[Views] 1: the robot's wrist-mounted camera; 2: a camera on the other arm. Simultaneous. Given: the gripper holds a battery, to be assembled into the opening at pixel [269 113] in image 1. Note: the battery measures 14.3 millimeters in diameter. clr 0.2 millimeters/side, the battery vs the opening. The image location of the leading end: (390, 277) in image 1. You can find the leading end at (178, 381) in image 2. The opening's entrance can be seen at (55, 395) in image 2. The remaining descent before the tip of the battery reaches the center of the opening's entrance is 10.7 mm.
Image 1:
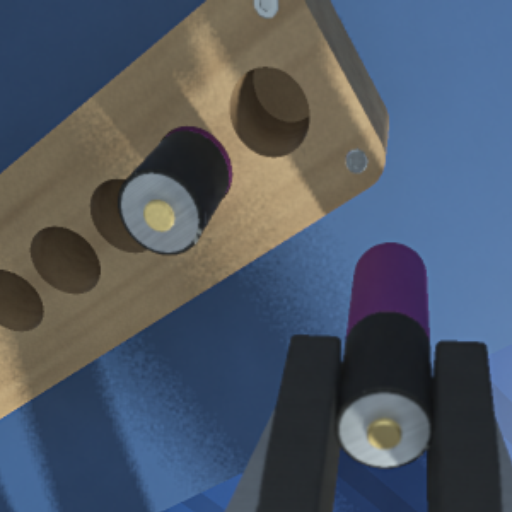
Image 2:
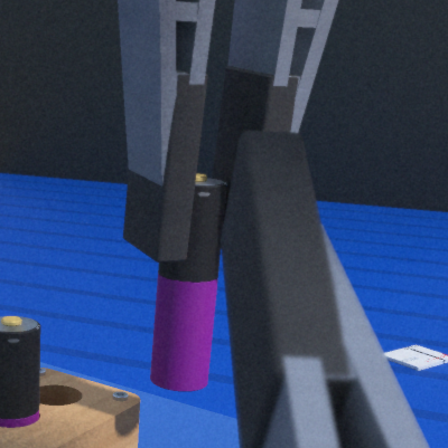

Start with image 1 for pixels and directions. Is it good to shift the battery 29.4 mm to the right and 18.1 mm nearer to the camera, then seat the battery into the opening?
Not yet. That move goes the wrong way. Move the battery 29.4 mm to the left and 18.1 mm nearer to the camera. Then slide it straight in.
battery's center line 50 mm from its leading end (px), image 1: (384, 431)
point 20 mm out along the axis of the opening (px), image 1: (250, 145)
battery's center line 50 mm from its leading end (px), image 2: (196, 180)
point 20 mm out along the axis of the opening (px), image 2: (56, 324)
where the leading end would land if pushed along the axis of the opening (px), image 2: (175, 421)
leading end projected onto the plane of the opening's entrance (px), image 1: (391, 255)
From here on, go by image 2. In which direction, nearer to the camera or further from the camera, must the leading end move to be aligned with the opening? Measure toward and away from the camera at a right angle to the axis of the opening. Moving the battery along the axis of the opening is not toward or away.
further
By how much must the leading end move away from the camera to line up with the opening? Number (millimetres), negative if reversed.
13.5
